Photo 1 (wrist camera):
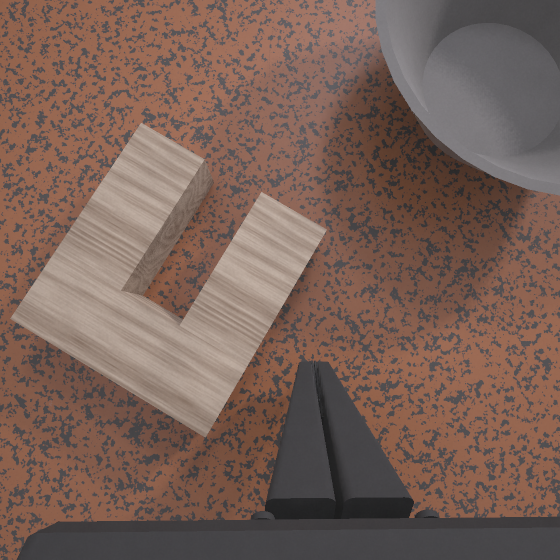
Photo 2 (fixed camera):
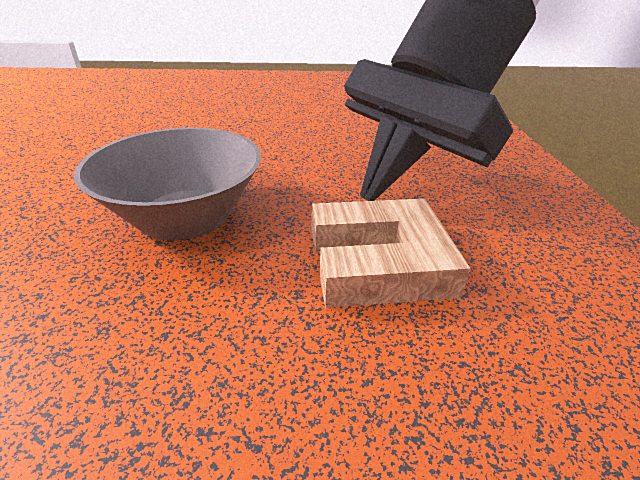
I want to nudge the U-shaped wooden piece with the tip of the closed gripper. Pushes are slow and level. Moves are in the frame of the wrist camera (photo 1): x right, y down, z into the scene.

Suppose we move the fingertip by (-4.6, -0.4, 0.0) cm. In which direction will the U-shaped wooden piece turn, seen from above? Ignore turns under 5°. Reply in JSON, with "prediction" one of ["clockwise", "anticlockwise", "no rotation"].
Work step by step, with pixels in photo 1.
The push goes from (313, 365) to (187, 353).
In photo 1, it goes mostly left.
The center of mass is at (174, 285).
The push's line passes below the center of mass.
Pushing left, below the center of mass, turns it clockwise.
Answer: {"prediction": "clockwise"}
